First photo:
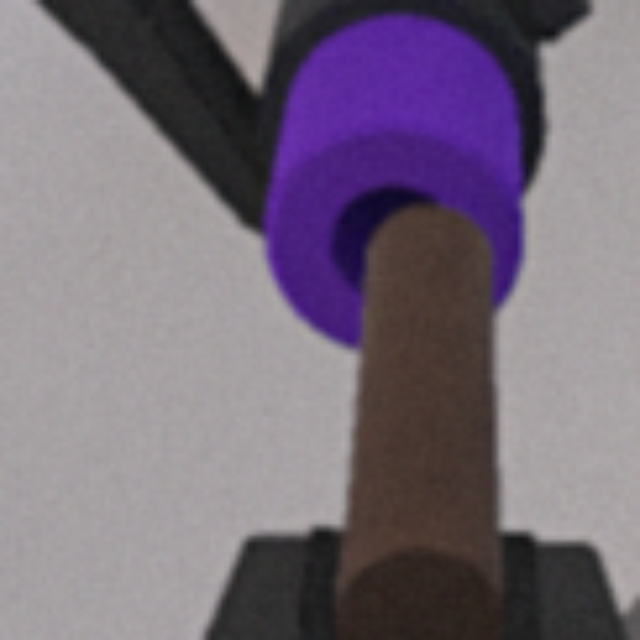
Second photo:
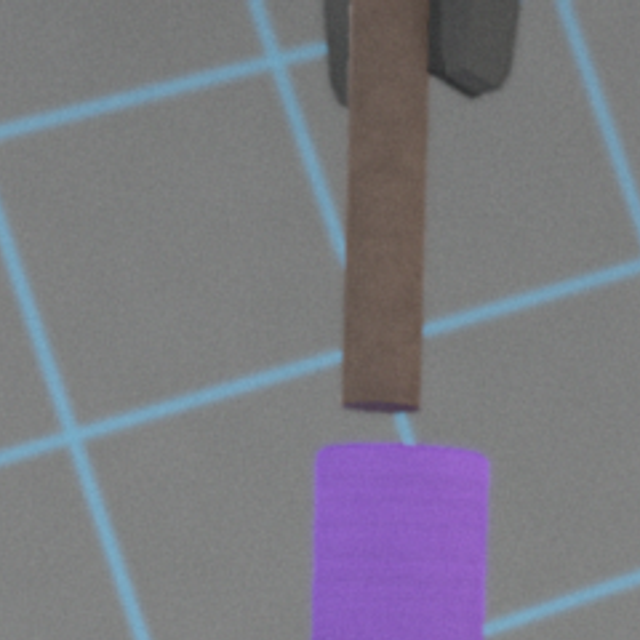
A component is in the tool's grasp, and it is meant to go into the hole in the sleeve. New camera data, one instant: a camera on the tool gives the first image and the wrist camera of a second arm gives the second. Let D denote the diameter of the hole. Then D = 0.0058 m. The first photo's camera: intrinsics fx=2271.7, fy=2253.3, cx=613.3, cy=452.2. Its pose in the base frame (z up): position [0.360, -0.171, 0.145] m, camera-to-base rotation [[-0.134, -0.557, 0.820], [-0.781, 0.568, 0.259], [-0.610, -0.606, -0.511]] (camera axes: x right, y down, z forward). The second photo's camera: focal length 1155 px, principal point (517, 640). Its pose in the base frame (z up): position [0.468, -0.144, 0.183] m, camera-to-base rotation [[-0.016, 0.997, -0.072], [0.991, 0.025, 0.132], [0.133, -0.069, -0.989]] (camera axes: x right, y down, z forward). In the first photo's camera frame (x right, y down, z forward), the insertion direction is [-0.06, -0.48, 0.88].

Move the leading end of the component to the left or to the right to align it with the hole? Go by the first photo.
left

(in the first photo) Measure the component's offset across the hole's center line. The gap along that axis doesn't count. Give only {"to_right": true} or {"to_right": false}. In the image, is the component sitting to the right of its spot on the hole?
{"to_right": true}
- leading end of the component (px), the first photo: (430, 262)
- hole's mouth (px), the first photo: (394, 245)
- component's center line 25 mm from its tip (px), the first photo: (422, 556)
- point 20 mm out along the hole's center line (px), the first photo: (381, 457)
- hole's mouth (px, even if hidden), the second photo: (403, 452)
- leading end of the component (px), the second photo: (381, 408)
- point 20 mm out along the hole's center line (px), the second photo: (411, 153)
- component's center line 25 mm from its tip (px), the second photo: (390, 33)
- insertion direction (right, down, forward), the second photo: [-0.03, 1.00, 0.05]
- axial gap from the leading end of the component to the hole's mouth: 3 mm
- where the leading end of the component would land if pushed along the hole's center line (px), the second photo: (379, 452)
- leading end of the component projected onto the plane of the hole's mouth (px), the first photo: (431, 235)
